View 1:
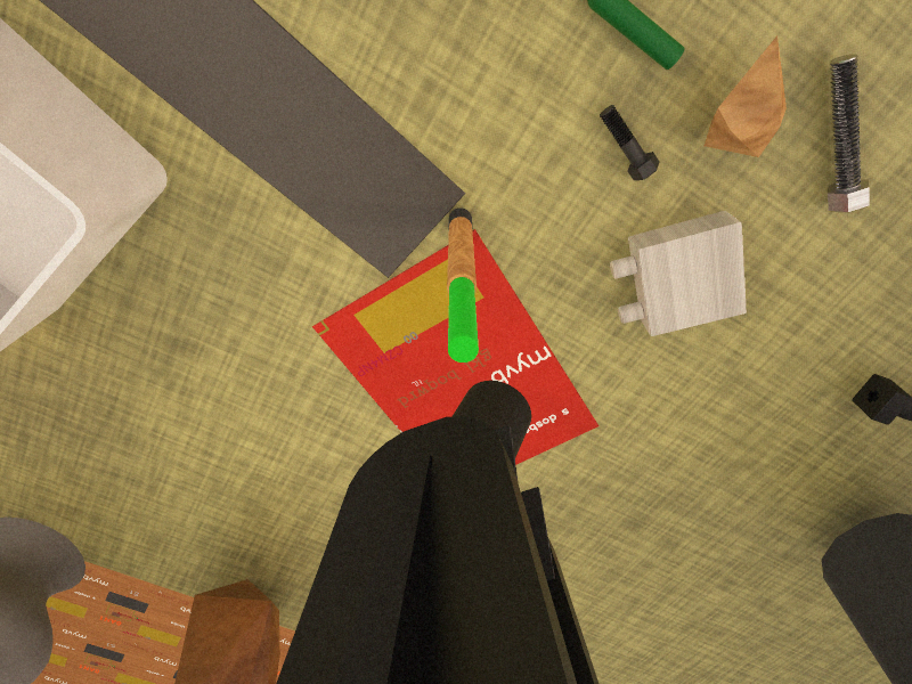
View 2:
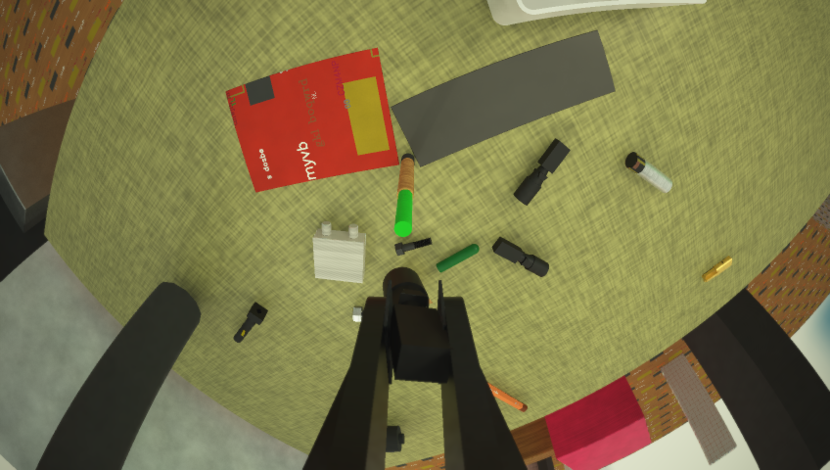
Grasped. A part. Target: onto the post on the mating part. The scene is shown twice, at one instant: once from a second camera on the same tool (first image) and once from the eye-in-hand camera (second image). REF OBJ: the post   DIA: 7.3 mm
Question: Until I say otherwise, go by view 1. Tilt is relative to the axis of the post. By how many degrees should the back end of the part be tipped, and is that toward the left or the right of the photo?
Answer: 21°, toward the right.

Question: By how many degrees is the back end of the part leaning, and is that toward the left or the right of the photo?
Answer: 21°, toward the left.

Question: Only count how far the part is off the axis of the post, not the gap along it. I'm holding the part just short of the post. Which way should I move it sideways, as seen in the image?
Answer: Left.

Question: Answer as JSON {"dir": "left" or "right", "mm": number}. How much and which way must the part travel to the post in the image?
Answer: {"dir": "left", "mm": 6.5}

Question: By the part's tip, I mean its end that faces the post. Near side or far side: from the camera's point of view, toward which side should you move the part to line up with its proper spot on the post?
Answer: Far side

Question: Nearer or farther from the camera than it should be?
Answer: nearer
